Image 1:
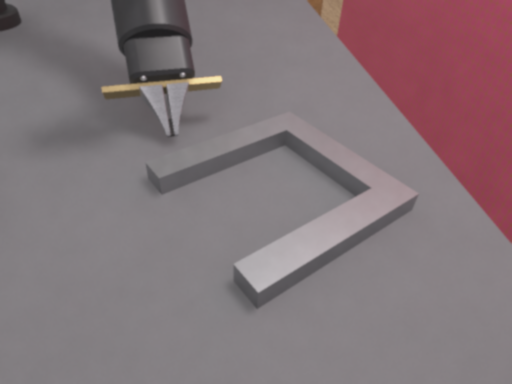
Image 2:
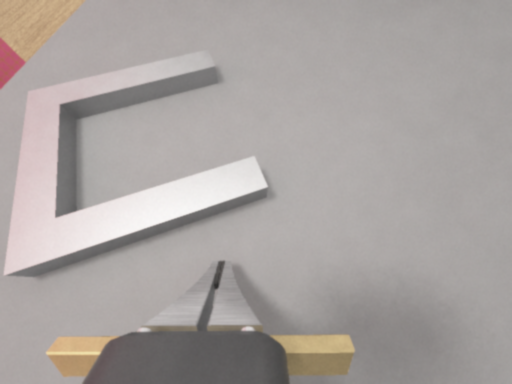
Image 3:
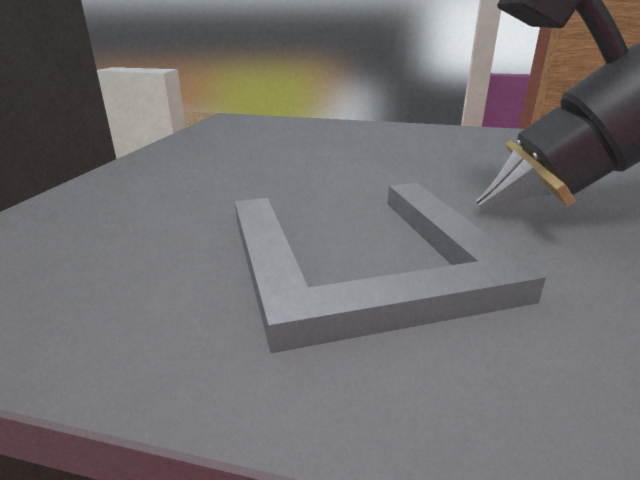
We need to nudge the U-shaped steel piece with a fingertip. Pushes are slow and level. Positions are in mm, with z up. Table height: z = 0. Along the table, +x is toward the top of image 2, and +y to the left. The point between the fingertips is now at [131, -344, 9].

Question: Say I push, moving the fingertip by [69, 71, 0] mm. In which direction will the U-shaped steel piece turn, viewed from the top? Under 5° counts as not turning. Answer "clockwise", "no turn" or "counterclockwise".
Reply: no turn

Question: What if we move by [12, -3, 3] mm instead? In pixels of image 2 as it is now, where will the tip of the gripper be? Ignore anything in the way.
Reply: [227, 240]
